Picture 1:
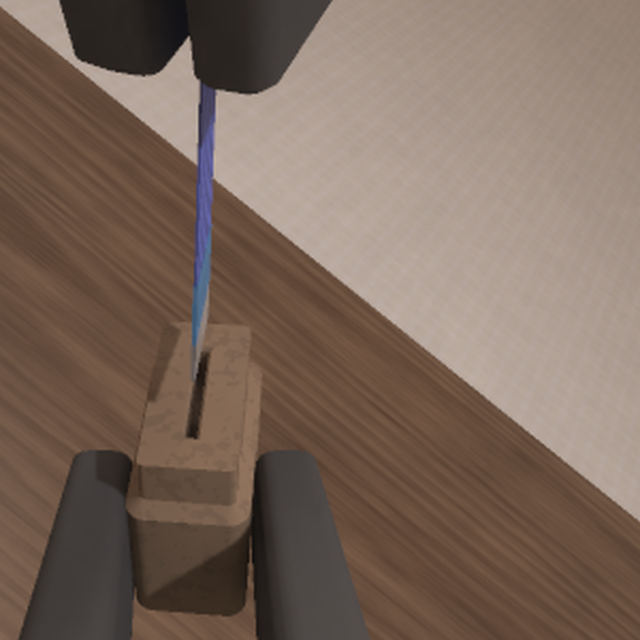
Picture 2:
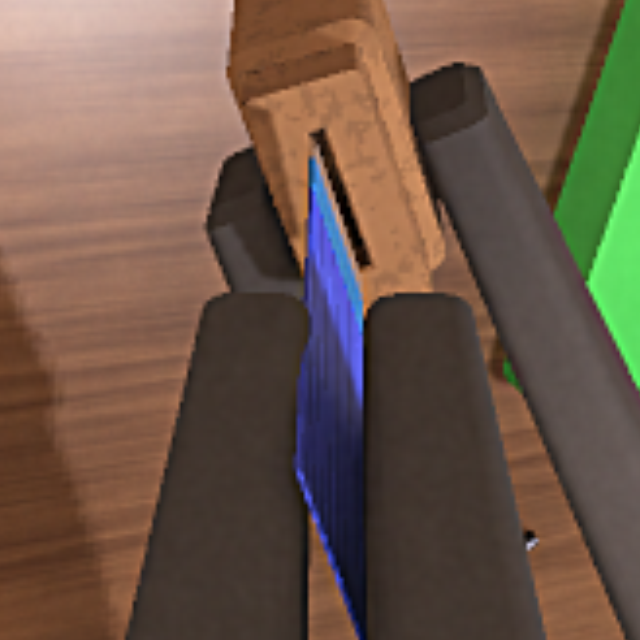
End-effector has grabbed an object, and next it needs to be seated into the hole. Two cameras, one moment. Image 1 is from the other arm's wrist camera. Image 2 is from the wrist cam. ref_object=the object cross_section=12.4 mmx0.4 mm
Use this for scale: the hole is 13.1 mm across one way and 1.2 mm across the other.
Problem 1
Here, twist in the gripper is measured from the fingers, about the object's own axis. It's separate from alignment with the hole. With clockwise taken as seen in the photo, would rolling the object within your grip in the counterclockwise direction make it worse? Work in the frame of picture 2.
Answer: Yes
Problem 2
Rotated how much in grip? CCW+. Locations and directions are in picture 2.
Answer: +17°
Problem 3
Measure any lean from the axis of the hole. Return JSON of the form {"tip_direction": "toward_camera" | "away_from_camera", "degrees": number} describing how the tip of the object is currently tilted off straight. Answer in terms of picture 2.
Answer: {"tip_direction": "away_from_camera", "degrees": 7}
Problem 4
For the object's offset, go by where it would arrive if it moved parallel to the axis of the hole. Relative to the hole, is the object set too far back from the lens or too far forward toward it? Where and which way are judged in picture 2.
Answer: Too far forward toward the lens, 1.6 mm.
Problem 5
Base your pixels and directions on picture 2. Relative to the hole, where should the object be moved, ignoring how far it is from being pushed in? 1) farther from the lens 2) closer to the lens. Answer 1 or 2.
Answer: 1
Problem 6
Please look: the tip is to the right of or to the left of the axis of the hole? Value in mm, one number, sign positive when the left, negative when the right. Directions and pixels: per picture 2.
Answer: +0.3
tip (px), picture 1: [199, 346]
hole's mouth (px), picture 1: [197, 390]
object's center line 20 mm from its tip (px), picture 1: [206, 143]
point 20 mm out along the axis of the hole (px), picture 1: [194, 216]
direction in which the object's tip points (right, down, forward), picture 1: [-0.02, 0.73, 0.68]
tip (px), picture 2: [336, 212]
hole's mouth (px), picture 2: [340, 202]
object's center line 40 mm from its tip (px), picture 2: [334, 477]
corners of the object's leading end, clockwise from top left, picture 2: [310, 141], [315, 140], [361, 279], [356, 281]
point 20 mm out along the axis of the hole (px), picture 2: [344, 340]
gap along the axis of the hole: 4.4 mm
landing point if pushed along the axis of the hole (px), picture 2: [336, 185]
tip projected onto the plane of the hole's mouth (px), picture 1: [200, 379]
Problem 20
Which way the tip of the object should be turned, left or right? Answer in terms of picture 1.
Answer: It should be turned to the right.
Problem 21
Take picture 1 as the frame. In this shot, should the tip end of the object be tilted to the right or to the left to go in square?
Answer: It should be tilted to the right.
